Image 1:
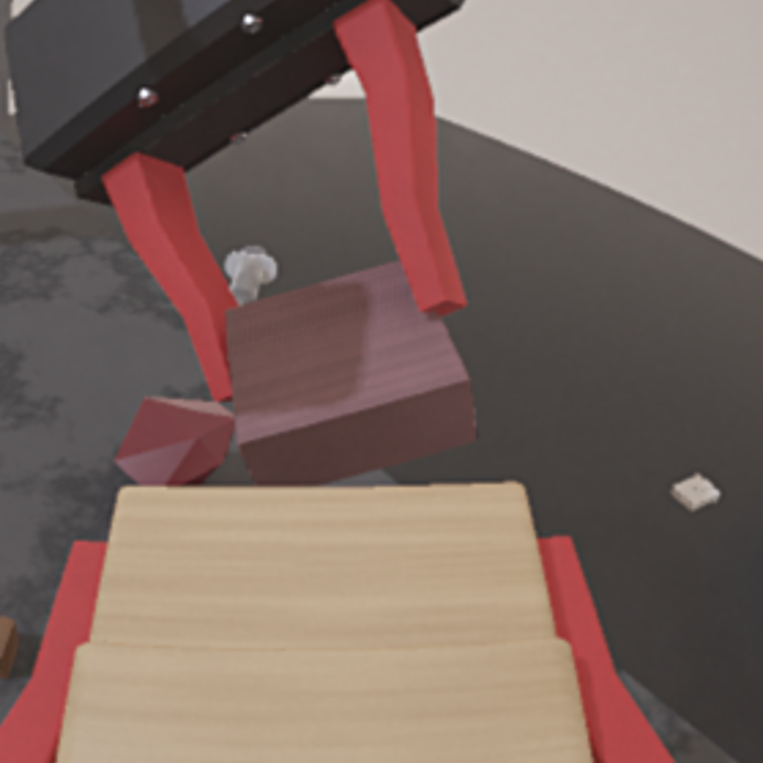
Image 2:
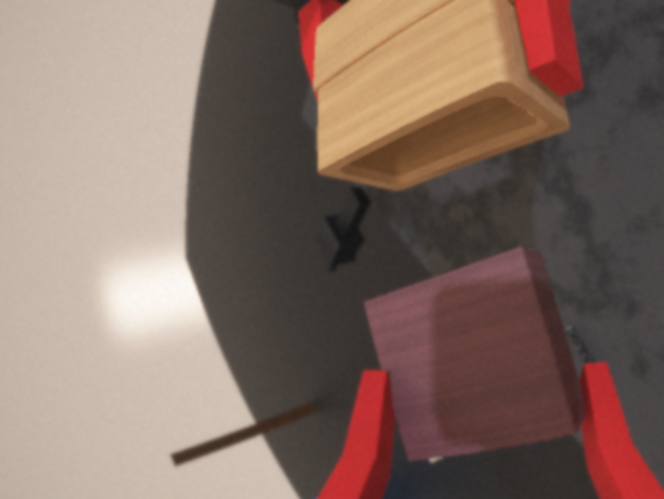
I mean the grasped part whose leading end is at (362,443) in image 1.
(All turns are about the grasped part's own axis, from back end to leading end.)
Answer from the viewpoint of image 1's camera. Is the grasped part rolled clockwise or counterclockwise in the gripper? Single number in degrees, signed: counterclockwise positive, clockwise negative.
-22
